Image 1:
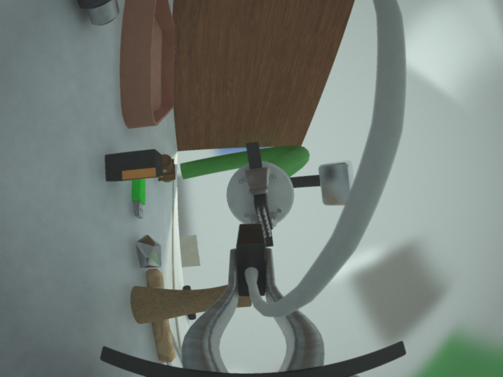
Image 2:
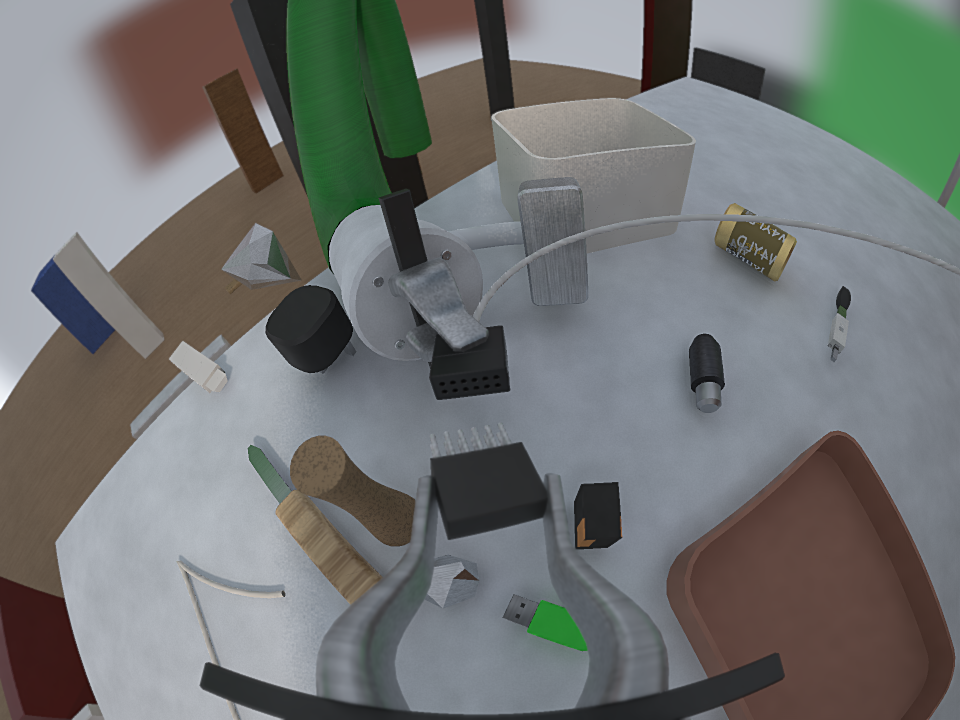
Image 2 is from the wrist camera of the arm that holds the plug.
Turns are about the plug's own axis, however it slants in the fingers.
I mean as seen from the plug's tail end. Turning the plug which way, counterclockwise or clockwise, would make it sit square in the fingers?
Counterclockwise
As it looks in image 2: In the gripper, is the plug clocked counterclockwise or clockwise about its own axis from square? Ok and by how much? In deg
Clockwise, 5°
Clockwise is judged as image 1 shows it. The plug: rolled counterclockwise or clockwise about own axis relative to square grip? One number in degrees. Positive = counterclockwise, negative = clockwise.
5
